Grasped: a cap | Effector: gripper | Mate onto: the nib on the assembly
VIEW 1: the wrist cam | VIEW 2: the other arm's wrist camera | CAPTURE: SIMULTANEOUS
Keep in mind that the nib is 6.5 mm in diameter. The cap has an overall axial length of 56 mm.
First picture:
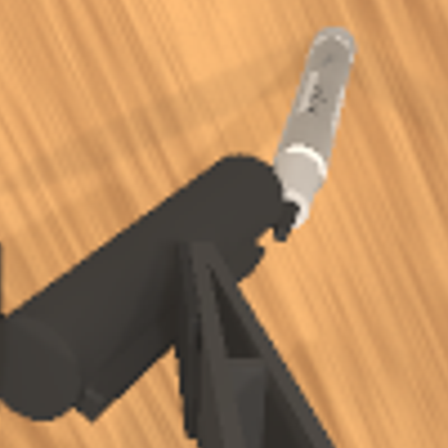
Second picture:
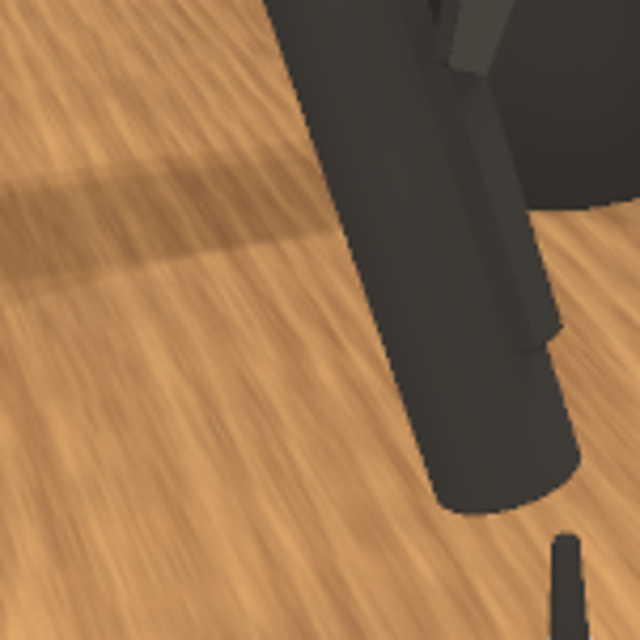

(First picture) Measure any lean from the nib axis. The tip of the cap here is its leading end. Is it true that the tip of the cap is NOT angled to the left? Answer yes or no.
yes
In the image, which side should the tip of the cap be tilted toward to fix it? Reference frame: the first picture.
Left
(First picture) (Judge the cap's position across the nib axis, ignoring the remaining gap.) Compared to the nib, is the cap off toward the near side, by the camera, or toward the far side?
Toward the near side, 5 mm.
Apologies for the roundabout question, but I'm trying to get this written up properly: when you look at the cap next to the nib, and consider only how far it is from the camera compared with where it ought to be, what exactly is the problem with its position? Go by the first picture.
It's too close to the camera
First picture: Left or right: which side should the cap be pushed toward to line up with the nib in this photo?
right
